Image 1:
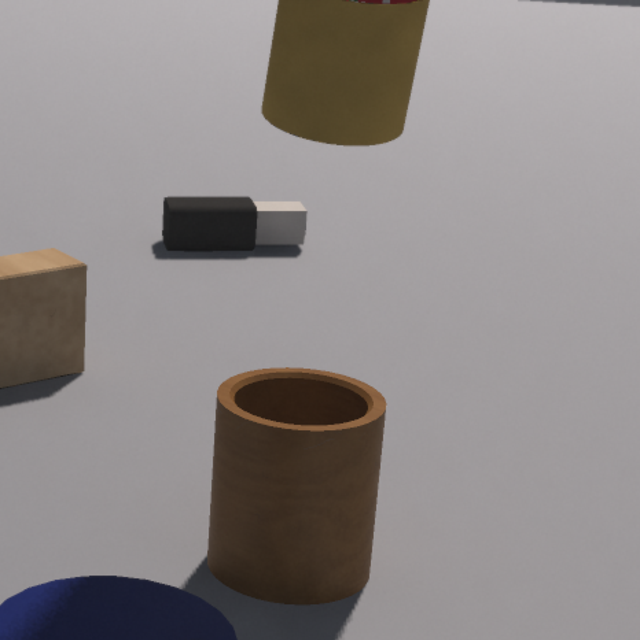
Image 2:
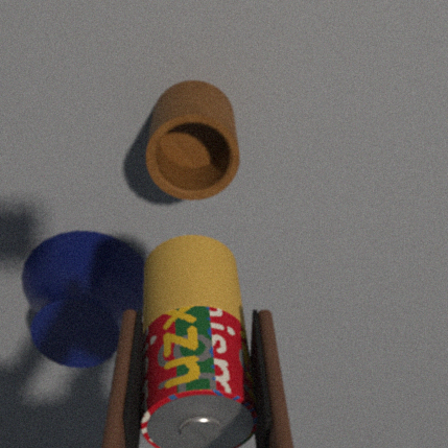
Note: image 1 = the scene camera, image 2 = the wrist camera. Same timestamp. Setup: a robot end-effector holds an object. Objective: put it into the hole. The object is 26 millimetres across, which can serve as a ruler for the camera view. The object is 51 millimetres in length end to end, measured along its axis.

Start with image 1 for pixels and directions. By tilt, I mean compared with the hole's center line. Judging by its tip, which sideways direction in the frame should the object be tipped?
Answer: Right
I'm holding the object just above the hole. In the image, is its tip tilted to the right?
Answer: No
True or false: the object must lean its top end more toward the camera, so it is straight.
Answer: False
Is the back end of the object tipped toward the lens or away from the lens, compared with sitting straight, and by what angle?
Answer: Toward the lens, 8°
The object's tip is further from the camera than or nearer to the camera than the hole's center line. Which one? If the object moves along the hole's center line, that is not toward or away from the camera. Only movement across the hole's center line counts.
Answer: Nearer
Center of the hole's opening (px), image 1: [301, 397]
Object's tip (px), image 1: [331, 120]
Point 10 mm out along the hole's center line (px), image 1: [304, 351]
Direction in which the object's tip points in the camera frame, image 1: [-0.08, 0.87, 0.49]
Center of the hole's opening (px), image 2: [192, 159]
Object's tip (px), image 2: [190, 269]
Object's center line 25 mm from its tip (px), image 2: [194, 338]
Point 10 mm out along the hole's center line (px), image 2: [192, 171]
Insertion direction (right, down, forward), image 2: [0.00, -0.50, 0.86]
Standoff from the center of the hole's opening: 57.9 mm
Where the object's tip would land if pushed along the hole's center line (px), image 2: [192, 177]
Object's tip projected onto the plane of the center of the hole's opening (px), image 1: [308, 411]
